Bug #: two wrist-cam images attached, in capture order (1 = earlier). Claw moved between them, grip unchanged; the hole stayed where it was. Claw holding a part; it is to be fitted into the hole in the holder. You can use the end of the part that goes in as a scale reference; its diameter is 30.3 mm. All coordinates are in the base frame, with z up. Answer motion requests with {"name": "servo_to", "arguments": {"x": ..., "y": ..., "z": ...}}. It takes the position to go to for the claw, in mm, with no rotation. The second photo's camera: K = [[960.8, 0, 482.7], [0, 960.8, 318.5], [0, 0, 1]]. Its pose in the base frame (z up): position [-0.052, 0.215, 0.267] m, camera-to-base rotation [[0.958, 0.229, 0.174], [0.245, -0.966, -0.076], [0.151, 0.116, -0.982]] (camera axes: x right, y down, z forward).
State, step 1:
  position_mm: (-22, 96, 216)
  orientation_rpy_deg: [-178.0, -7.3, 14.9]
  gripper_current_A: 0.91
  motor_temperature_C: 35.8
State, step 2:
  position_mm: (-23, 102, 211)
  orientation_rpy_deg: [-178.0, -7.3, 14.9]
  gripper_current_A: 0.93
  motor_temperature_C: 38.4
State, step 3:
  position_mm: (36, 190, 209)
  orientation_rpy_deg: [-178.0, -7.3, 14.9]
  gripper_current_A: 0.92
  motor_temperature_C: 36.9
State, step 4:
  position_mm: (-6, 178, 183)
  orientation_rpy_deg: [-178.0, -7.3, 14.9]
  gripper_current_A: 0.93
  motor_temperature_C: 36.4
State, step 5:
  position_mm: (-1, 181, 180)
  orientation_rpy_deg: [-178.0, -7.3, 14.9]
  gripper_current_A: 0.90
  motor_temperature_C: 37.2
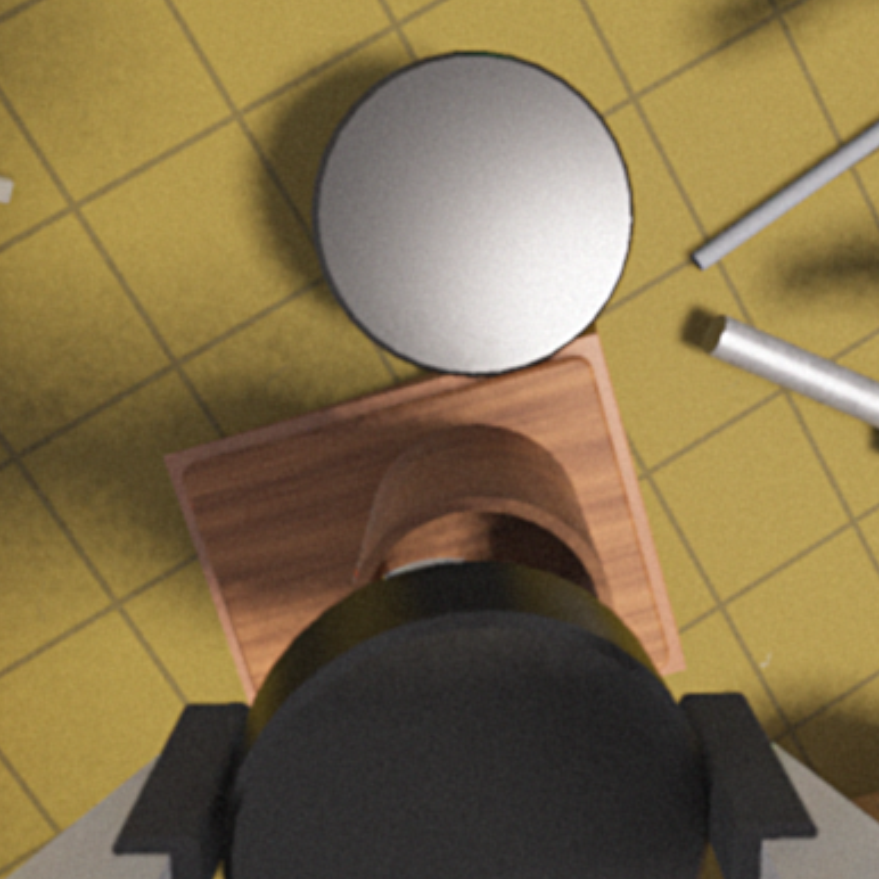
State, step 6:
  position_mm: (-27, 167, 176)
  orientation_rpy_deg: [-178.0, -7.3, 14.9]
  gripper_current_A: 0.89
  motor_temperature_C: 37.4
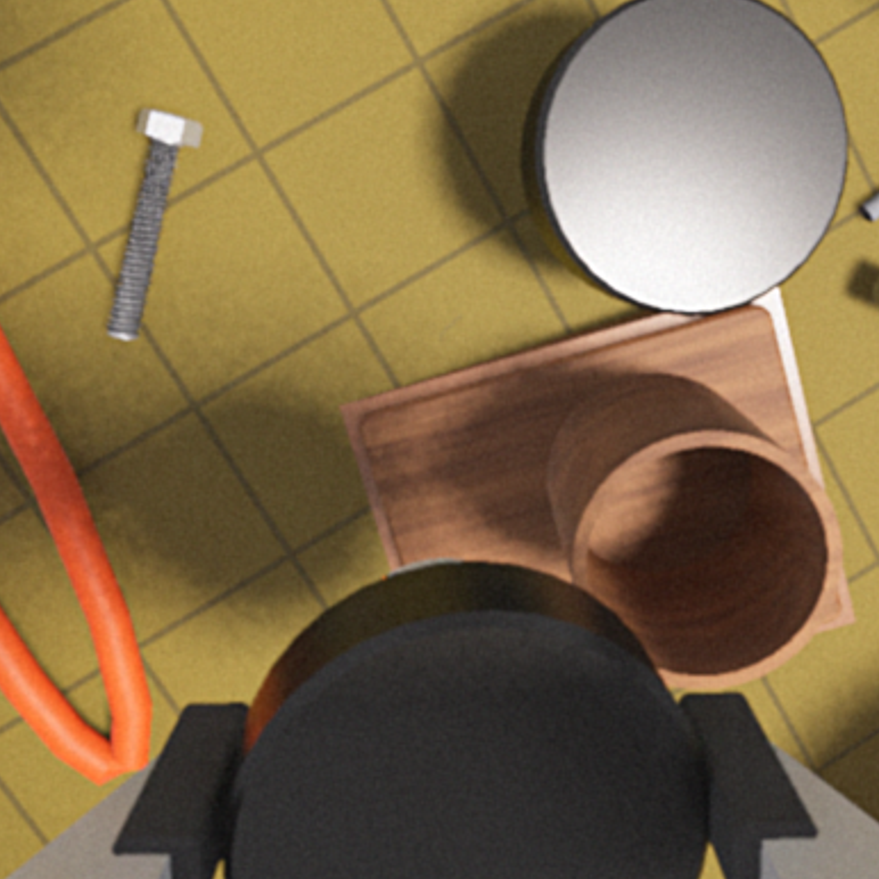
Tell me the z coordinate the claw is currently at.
176

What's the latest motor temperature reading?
37.4 C
